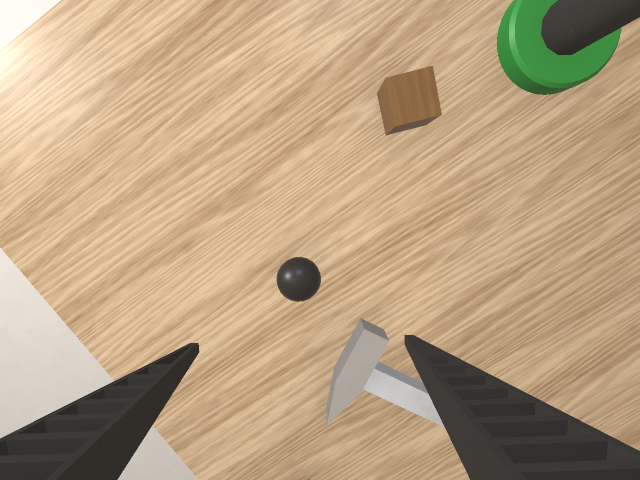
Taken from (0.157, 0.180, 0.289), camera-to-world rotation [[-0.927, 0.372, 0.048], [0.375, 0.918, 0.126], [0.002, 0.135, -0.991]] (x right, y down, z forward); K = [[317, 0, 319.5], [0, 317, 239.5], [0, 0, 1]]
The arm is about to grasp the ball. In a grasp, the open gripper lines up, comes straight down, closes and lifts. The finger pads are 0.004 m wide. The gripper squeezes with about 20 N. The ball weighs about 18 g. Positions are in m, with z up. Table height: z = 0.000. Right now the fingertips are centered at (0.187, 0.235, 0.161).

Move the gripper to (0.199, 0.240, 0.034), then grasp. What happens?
It slips out of the fingers as they lift.
